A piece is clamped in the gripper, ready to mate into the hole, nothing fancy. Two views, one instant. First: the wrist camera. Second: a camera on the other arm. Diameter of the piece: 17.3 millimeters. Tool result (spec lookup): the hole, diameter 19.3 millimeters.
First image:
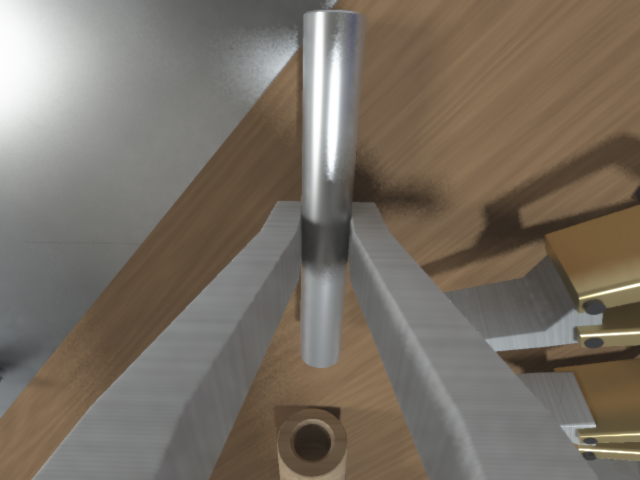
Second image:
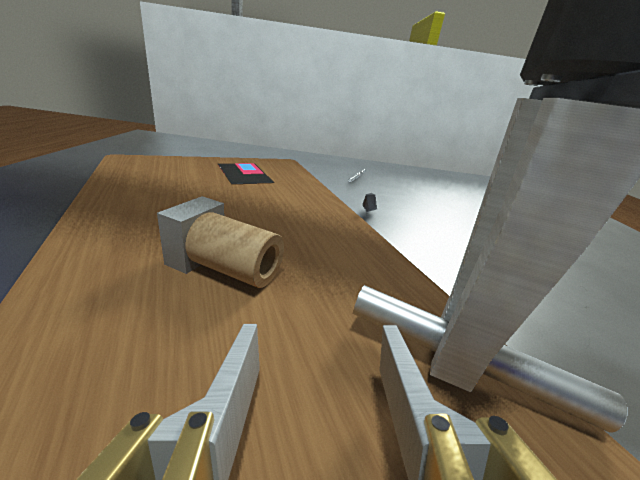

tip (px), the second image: (358, 299)
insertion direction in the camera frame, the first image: [-0.01, 0.88, 0.48]
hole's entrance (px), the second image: (269, 261)
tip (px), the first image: (320, 352)
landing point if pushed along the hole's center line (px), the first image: (319, 438)
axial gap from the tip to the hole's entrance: 0.0612 m
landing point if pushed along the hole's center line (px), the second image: (266, 264)
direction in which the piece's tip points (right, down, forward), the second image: [-0.89, -0.35, 0.30]
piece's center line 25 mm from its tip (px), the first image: (322, 304)
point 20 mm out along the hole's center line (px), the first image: (312, 414)
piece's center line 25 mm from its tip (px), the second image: (401, 318)
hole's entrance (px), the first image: (312, 439)

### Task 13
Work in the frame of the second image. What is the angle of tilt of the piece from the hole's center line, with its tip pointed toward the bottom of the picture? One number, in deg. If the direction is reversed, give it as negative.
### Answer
-3.2

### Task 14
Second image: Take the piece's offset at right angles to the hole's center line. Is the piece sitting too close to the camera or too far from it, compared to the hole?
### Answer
Too close

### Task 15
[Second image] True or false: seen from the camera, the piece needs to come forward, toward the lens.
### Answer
False
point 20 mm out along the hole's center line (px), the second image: (297, 271)

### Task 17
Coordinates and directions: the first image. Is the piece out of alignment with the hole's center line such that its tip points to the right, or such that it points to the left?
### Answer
left

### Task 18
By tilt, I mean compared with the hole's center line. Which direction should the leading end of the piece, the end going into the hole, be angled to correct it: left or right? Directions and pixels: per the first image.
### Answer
right
